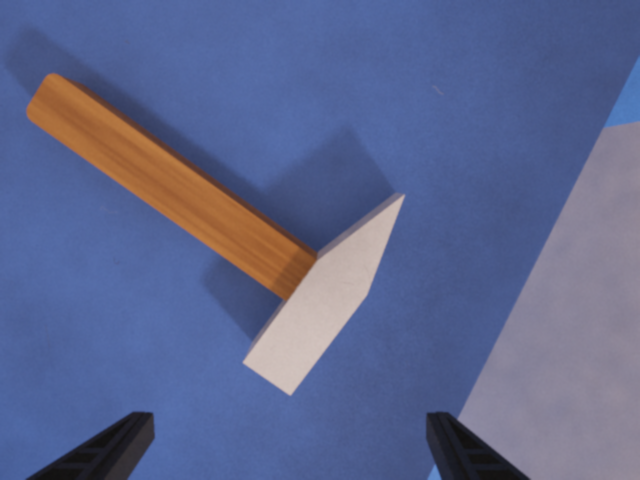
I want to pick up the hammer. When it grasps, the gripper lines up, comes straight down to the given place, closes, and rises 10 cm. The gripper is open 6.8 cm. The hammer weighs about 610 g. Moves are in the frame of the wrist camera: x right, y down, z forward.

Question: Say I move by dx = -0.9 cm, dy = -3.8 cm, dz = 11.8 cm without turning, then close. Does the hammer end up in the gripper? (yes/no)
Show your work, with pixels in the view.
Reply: Open fingertips: (221, 256) and (355, 255)
Their height above the table: 1.4 cm
Way in: a finger hits the hammer at (357, 267).
Answer: no
